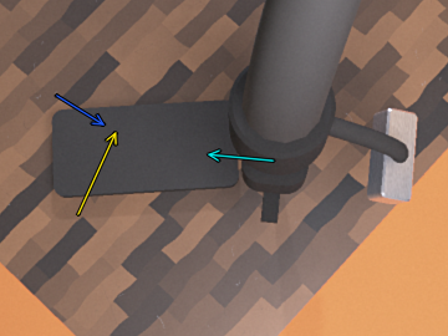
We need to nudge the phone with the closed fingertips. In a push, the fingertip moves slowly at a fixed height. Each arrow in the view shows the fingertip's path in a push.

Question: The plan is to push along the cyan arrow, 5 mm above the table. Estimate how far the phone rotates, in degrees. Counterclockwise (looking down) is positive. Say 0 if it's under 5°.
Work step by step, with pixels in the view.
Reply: The push goes from [273, 160] to [209, 154].
In the view, it goes mostly left.
The center of mass is at [145, 148].
The push's line passes through the center of mass.
Pushing left, through the center of mass, slides it with almost no turn.
Answer: 0
